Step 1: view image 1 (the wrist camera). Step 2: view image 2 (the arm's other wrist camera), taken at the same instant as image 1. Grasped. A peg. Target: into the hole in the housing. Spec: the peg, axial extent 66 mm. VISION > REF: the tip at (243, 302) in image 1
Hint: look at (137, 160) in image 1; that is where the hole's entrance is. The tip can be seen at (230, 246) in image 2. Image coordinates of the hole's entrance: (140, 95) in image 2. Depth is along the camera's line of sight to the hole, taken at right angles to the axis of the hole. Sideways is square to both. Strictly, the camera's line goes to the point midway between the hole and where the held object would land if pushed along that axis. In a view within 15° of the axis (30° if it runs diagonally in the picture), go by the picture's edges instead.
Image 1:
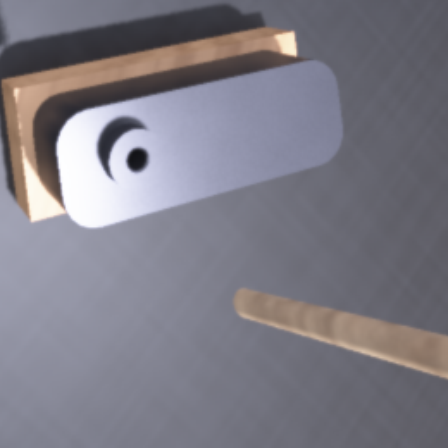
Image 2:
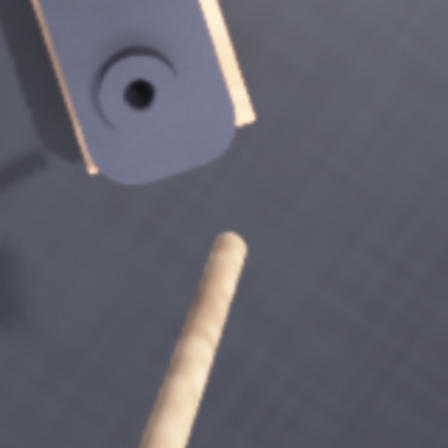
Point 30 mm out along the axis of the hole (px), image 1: (215, 211)
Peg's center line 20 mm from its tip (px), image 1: (335, 327)
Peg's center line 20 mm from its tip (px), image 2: (197, 342)
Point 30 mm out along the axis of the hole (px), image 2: (152, 175)
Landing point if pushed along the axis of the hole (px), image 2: (193, 111)
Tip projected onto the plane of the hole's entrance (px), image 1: (119, 200)
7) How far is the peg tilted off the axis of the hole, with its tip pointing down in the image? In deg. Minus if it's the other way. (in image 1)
15
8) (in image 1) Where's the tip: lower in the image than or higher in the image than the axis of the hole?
Lower
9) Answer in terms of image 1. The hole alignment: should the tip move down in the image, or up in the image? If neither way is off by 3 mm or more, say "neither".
Up
